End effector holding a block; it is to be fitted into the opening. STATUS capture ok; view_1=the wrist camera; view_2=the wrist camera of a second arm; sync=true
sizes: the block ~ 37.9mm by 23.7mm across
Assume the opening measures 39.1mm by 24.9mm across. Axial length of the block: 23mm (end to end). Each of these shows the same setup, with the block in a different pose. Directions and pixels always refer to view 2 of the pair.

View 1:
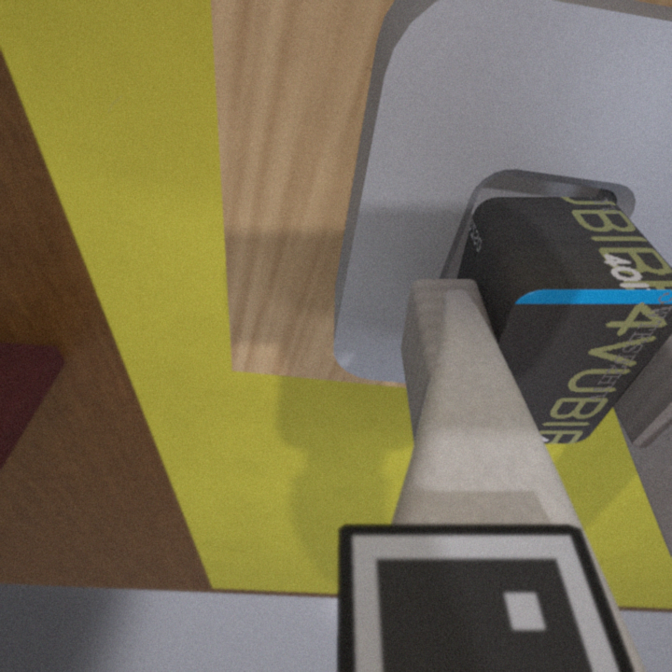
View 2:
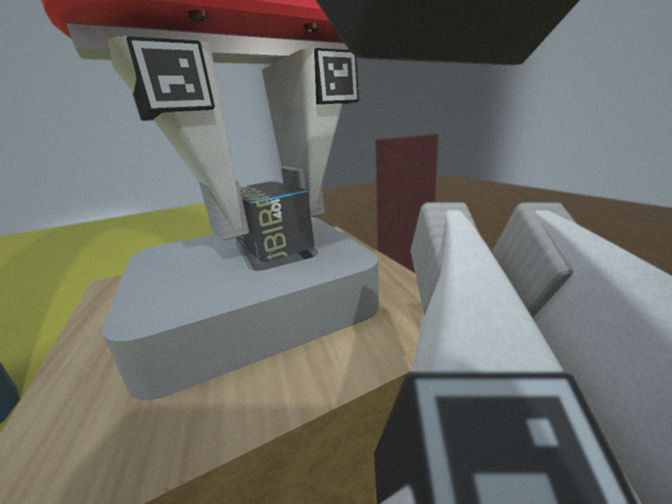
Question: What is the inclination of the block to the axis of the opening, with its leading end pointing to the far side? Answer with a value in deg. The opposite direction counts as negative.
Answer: -0.5

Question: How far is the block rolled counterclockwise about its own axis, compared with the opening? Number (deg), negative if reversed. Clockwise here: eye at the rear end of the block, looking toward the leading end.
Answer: 7.6

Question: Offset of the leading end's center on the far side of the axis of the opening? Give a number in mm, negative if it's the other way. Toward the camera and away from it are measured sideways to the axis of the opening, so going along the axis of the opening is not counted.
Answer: -0.1
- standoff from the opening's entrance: 2.0 mm

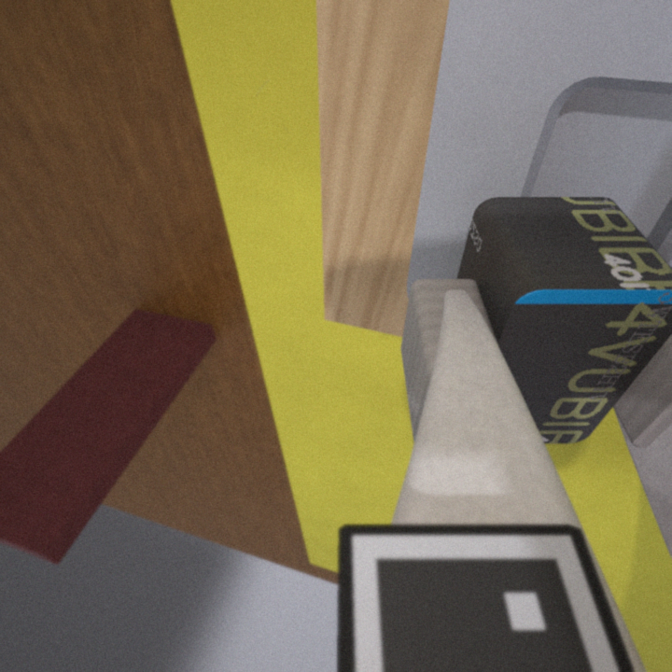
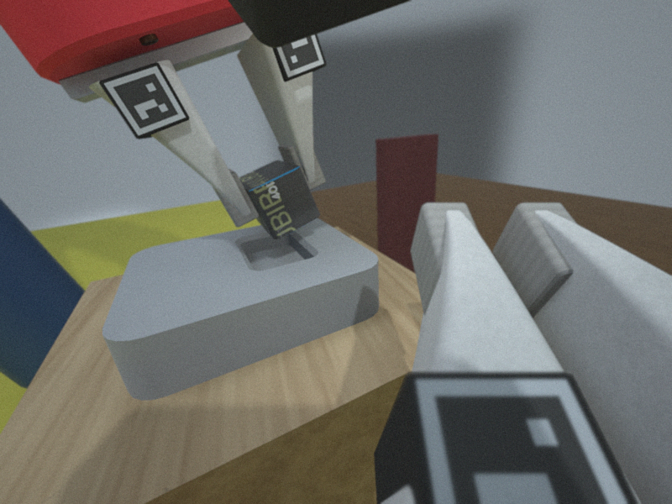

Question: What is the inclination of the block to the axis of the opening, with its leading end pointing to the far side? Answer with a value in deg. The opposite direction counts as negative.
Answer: 4.0

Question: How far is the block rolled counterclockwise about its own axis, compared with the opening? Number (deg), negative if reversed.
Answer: 0.0

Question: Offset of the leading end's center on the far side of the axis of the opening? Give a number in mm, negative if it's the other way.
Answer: 15.1
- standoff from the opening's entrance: 7.9 mm

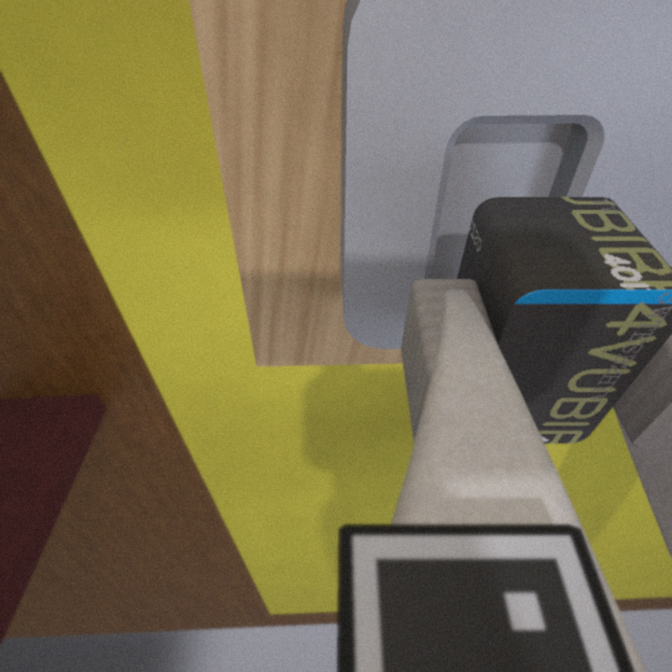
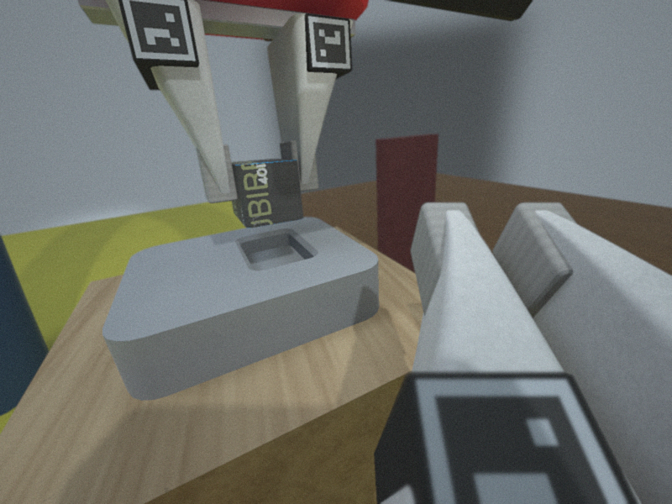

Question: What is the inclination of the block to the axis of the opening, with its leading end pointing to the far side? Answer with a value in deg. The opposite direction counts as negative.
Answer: -3.7

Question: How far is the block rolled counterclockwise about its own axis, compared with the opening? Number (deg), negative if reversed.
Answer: 0.0

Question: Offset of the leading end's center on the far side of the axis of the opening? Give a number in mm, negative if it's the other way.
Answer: 5.5
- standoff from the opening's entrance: 13.1 mm

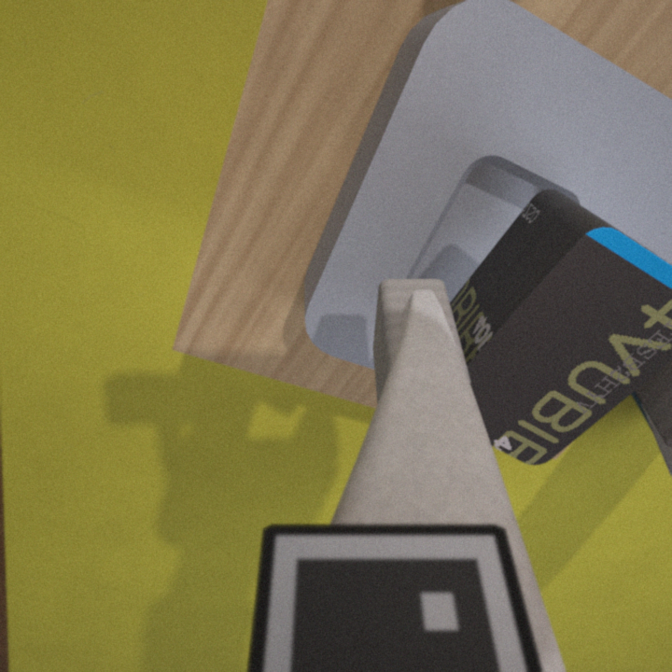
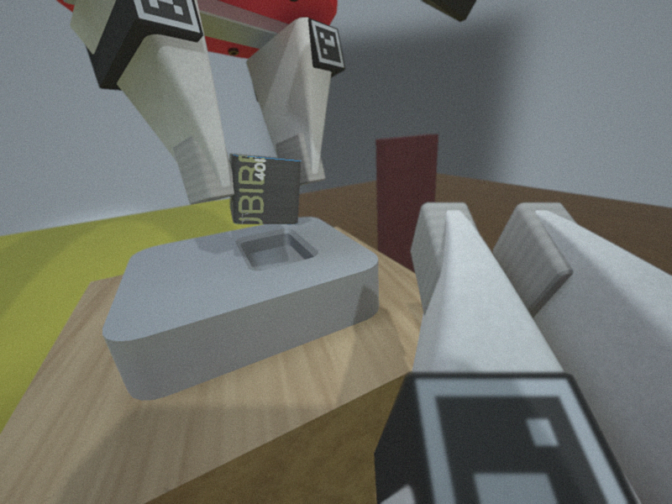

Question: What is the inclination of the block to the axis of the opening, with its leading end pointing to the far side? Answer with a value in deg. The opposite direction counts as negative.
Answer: -4.0

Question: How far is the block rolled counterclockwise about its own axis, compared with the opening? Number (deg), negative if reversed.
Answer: -5.4

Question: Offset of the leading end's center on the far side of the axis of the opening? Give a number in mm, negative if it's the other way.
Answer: -1.7
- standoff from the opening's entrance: 15.9 mm

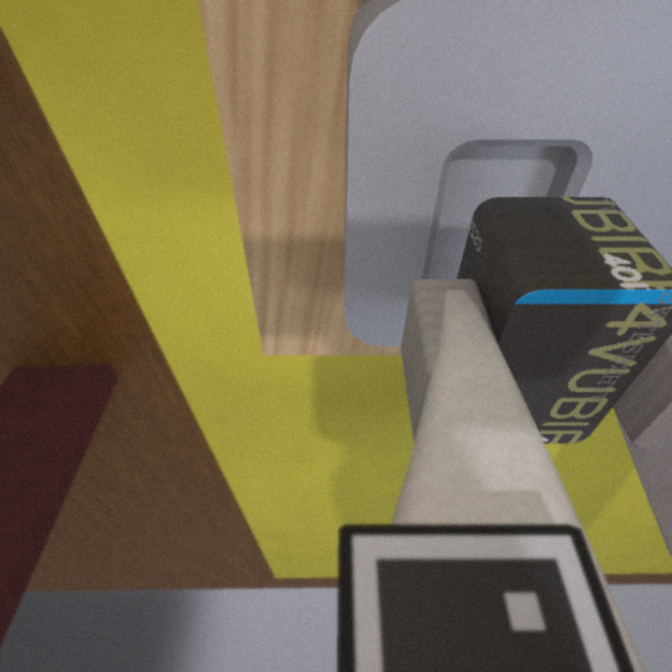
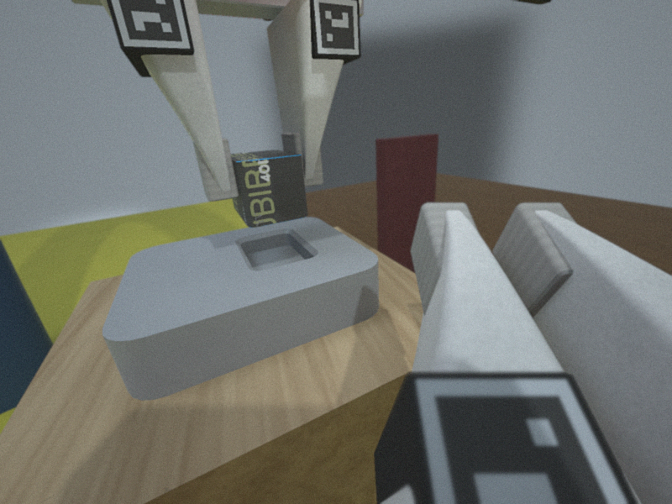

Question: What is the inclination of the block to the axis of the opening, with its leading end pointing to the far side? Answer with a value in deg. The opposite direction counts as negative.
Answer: 0.0

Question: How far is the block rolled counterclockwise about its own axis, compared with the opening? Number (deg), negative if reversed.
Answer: 0.0

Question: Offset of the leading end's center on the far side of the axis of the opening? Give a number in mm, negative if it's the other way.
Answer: 0.0
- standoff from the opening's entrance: 16.3 mm
